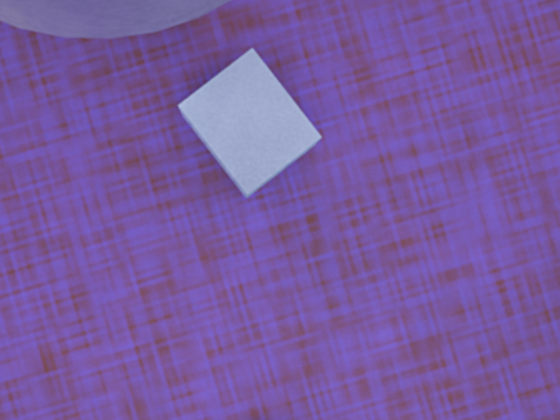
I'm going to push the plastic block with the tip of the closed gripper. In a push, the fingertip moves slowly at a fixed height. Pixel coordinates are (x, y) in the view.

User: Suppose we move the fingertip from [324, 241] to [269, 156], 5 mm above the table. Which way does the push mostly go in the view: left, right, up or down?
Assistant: up

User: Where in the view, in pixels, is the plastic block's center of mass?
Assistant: [249, 126]

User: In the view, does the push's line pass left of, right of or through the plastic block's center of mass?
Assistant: Through it

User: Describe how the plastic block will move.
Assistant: It slides along with almost no turn.
